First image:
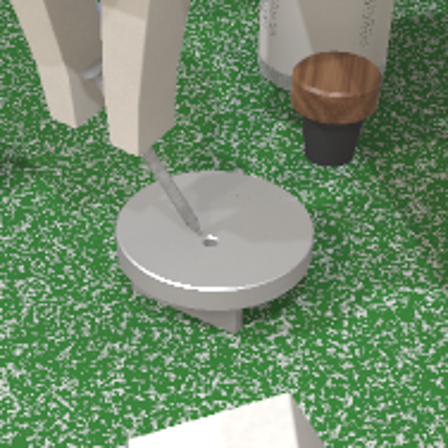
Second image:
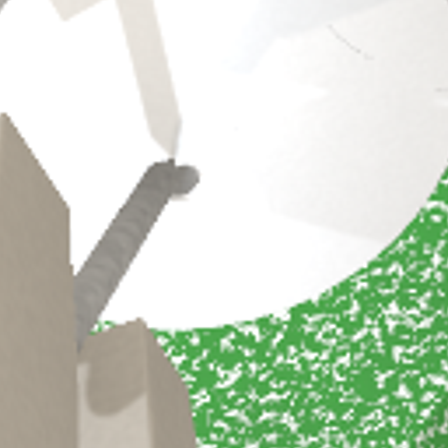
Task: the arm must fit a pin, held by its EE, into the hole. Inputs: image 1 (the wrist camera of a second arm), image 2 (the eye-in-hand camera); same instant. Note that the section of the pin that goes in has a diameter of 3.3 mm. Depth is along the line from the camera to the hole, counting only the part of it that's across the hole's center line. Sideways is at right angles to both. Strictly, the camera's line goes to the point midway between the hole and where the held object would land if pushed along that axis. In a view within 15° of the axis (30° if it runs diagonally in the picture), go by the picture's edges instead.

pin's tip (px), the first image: (201, 235)
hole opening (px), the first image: (210, 241)
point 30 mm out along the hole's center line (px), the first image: (213, 146)
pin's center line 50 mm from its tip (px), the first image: (105, 87)
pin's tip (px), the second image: (172, 161)
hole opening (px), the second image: (182, 183)
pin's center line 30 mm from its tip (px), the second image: (92, 288)
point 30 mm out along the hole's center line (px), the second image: (257, 400)
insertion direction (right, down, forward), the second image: [-0.11, -0.69, 0.72]
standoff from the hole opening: 0.0003 m
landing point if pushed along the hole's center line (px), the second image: (172, 159)
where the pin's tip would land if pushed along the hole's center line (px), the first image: (201, 236)

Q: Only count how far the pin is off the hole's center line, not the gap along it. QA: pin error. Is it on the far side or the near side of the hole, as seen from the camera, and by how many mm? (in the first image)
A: Far side, 2.1 mm

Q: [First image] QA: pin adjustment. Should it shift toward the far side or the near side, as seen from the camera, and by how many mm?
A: Near side, 2.1 mm

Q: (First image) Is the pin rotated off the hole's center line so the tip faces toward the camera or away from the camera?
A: toward

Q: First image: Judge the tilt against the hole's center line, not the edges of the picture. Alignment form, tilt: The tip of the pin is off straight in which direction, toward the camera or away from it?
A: The tip is off straight by 3° toward the camera.

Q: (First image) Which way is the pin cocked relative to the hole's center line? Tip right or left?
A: right

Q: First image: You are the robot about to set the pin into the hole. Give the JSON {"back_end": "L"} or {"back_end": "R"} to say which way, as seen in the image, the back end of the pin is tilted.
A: {"back_end": "L"}
